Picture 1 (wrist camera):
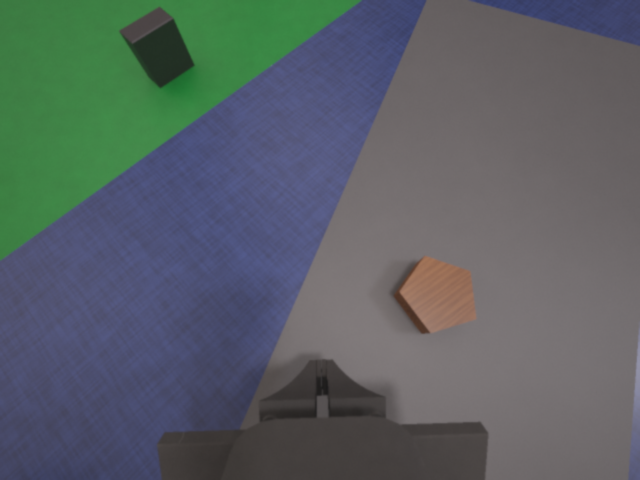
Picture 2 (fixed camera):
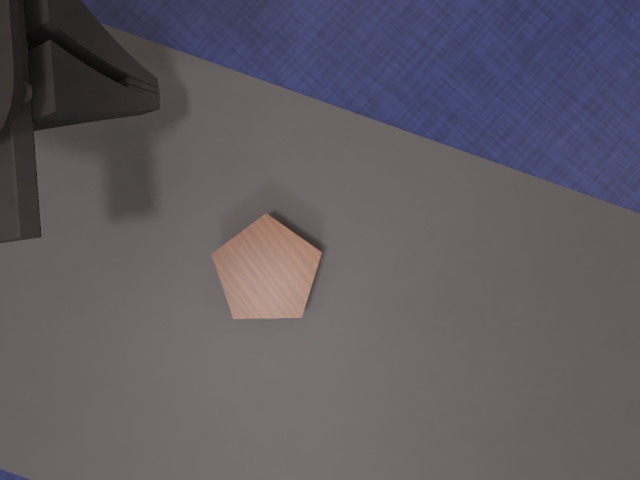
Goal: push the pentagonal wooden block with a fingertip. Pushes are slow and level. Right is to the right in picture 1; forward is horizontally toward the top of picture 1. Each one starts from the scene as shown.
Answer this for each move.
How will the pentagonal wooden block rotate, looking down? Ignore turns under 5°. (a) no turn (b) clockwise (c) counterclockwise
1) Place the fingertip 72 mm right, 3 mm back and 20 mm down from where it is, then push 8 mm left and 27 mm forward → b
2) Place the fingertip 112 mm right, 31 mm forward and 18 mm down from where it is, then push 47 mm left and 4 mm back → b
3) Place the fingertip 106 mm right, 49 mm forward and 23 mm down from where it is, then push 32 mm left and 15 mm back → b
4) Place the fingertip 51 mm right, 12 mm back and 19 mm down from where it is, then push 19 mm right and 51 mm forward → a
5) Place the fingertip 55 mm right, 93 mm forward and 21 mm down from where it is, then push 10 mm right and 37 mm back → a
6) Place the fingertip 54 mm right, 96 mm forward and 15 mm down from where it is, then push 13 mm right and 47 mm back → a
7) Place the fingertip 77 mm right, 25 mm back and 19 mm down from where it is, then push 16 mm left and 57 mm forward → b
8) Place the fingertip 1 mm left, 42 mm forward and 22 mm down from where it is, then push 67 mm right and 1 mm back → a
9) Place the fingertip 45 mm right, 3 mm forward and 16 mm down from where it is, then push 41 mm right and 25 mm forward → c
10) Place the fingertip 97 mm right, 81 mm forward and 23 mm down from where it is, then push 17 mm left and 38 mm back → b
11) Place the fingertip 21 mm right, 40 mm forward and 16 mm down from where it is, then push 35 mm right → a
